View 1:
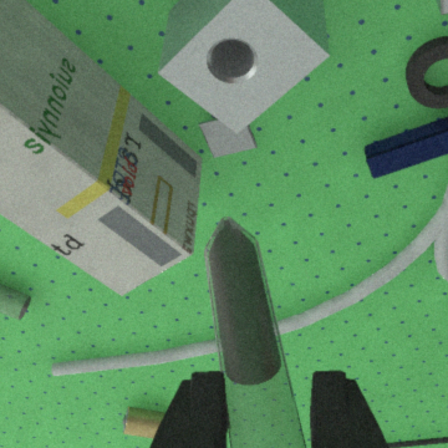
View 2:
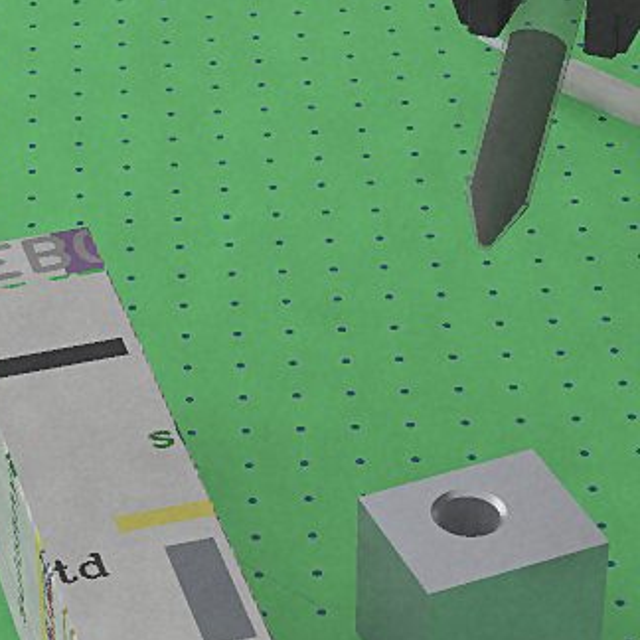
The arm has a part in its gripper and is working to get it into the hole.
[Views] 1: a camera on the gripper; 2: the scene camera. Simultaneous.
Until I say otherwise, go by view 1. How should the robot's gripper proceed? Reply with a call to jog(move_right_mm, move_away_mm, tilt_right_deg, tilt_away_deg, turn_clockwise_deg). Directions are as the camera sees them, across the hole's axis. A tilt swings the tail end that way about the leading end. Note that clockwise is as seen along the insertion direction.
jog(-0.6, -0.4, -8, 7, 0)
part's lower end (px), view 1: (226, 221)
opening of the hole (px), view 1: (232, 61)
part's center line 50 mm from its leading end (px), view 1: (261, 410)
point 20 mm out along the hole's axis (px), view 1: (230, 104)
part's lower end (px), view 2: (484, 246)
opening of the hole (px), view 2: (468, 512)
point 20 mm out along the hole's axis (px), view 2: (472, 429)
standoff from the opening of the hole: 61.6 mm
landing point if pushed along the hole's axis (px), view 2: (471, 514)
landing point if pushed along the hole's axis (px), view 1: (234, 62)
